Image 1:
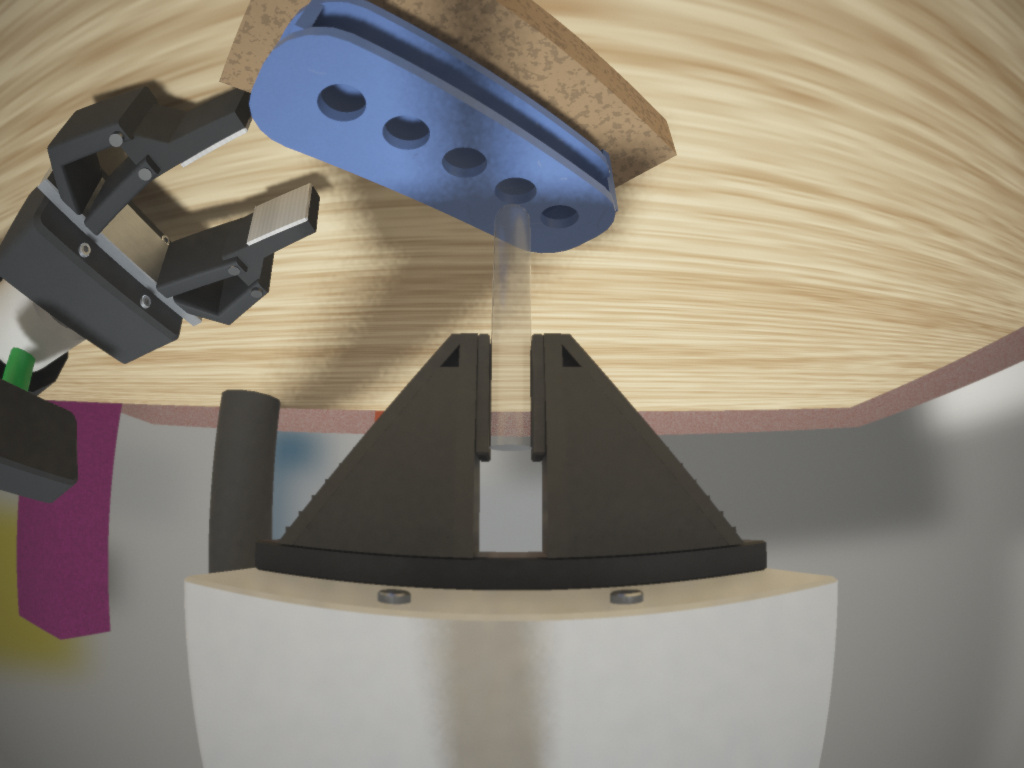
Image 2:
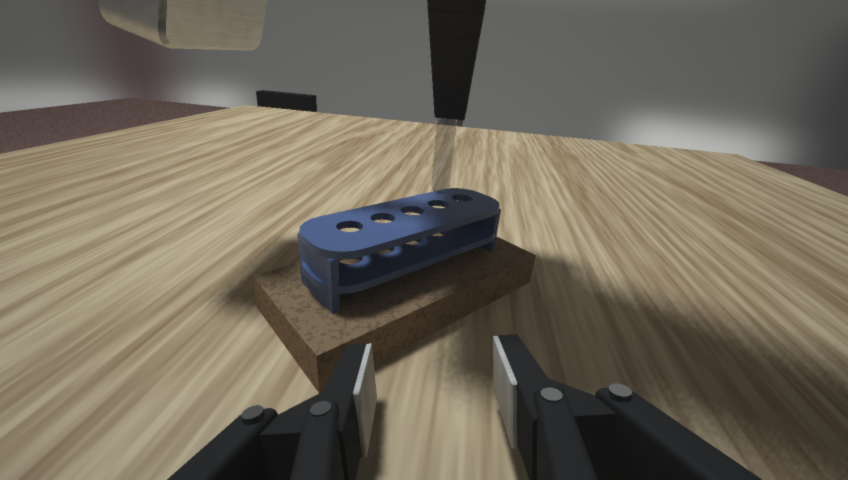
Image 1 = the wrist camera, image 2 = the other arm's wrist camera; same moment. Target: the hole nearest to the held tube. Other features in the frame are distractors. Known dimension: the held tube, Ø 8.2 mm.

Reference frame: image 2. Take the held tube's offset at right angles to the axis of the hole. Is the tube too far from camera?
No

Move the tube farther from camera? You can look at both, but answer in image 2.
Yes
